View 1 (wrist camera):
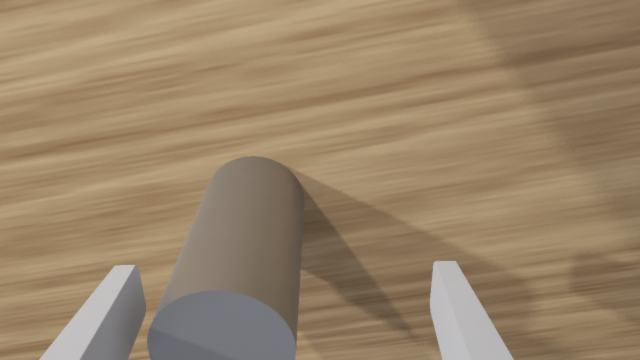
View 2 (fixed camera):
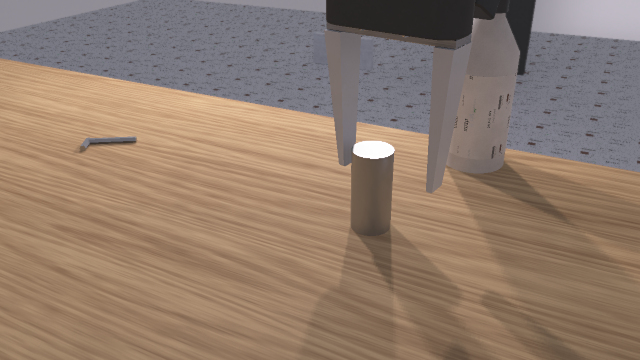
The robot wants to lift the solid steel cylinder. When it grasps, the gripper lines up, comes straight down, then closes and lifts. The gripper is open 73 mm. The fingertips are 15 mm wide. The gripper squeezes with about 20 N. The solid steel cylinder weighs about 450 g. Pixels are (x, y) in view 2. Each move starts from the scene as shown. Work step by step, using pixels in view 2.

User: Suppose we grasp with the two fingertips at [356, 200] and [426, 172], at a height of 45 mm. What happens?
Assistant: Way in: clear.
The fingers overlap it by 23 mm from their tips.
They meet a corner or a slope.
That's too steep for friction to hold.
Answer: It slips out as the fingers close.

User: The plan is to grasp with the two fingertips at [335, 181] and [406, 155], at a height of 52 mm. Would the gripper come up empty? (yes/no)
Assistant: Way in: clear.
The fingers overlap it by 16 mm from their tips.
Width at the pads: 32 mm
Once gripped, the pads press on it head-on.
Weight: about 450 g
Center of mass: [371, 188], 0 mm horizontally from the middle of where it's gripped
The pads can hold that.
Answer: no

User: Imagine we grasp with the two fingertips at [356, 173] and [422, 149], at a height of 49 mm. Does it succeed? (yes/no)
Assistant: Way in: a finger hits the solid steel cylinder at [361, 154].
Answer: no

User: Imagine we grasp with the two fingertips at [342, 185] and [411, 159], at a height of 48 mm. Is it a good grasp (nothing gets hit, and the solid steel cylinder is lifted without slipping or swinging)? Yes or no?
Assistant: Way in: clear.
The fingers overlap it by 21 mm from their tips.
Width at the pads: 33 mm
Once gripped, the pads press on it head-on.
Weight: about 450 g
Center of mass: [371, 188], 1 mm horizontally from the middle of where it's gripped
The pads can hold that.
Answer: Yes

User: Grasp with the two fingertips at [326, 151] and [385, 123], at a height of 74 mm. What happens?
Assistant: Way in: clear.
Between the pads: nothing. They close 5 mm short of it.
Answer: The fingers miss it, and close on air.

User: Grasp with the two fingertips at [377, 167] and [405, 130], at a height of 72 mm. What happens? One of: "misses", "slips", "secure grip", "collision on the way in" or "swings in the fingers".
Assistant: Way in: clear.
Between the pads: nothing. They close 4 mm short of it.
Answer: misses
